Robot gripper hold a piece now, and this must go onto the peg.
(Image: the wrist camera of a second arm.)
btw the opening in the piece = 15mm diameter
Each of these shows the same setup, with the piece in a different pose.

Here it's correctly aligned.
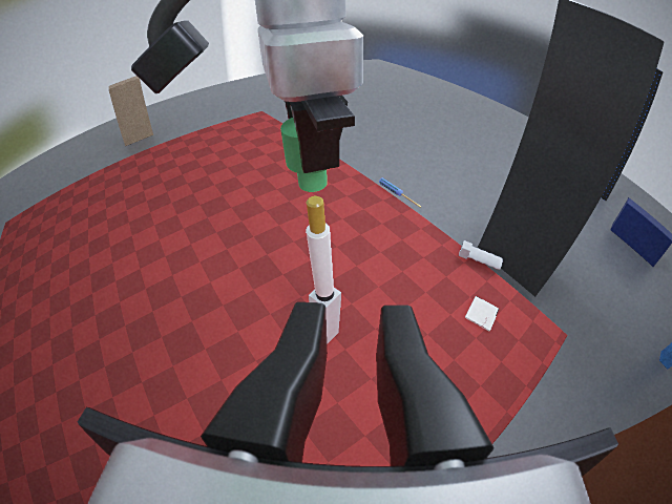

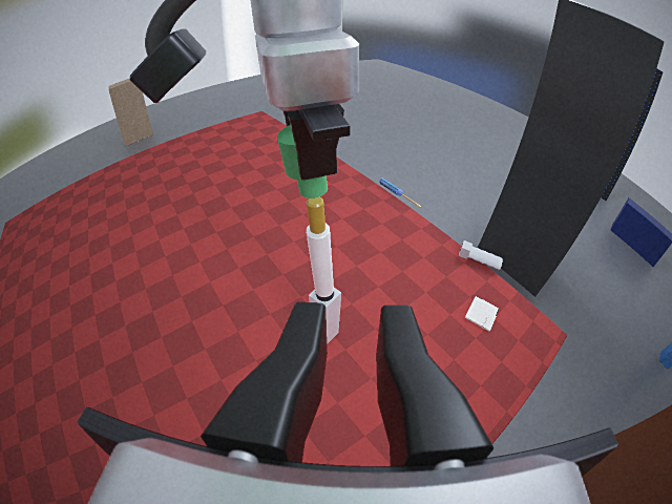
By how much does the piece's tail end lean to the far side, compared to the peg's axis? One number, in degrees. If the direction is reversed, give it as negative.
+2

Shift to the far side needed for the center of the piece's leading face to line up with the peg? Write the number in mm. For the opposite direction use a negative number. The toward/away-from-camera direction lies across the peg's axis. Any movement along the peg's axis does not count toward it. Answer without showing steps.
+2.2

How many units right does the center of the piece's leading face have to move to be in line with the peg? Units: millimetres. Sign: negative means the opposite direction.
-0.1

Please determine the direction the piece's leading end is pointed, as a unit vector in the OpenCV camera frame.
[0.10, 0.65, 0.75]

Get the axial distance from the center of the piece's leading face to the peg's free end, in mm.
12.5 mm

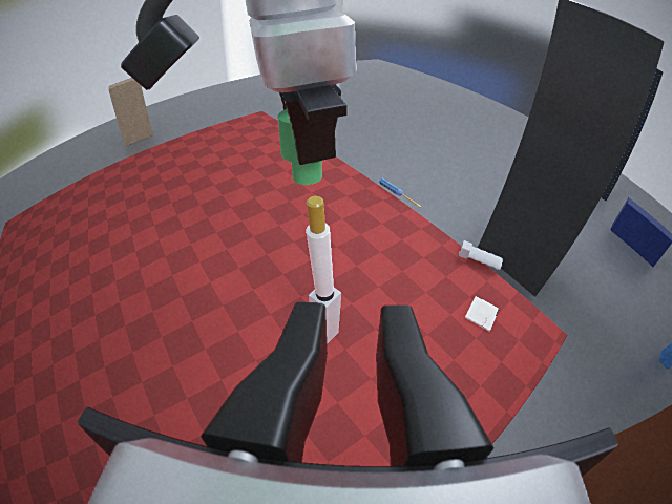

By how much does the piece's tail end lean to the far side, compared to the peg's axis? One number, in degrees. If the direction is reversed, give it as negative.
+4

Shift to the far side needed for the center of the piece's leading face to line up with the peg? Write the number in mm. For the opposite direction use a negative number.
+1.5

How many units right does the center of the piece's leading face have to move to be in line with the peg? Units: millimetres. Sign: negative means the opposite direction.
+3.6

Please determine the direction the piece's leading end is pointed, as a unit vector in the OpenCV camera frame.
[-0.02, 0.69, 0.72]

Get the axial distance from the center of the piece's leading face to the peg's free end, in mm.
24.6 mm
